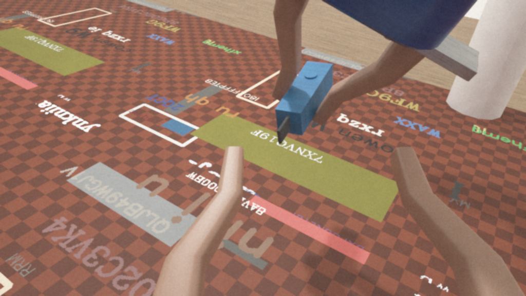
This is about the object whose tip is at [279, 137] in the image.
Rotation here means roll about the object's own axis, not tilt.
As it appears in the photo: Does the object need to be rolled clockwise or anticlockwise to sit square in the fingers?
clockwise

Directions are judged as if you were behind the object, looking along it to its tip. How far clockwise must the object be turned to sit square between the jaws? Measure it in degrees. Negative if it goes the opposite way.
-28.2
